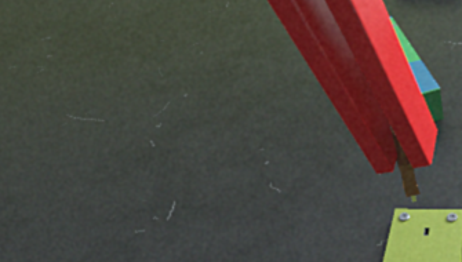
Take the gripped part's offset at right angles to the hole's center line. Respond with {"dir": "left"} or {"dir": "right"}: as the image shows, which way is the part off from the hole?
{"dir": "left"}

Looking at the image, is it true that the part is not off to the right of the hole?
Yes

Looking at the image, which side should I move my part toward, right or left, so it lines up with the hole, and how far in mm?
Right, 2 mm
